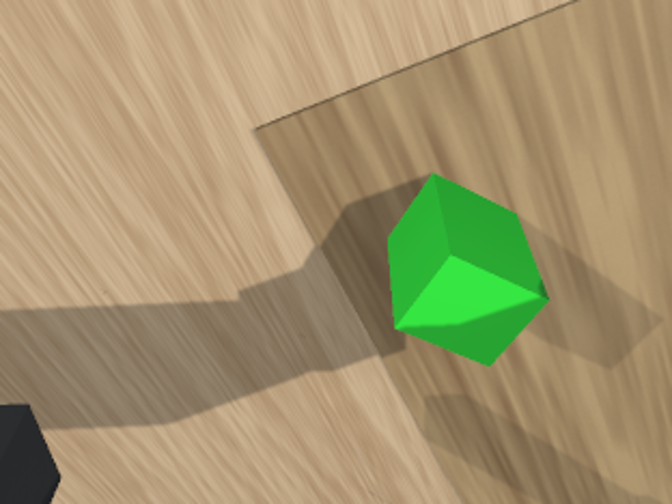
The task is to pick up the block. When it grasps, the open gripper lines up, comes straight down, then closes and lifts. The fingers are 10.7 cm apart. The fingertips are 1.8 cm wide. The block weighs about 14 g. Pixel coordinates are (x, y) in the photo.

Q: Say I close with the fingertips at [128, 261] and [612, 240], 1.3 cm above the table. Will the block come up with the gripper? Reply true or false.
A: true
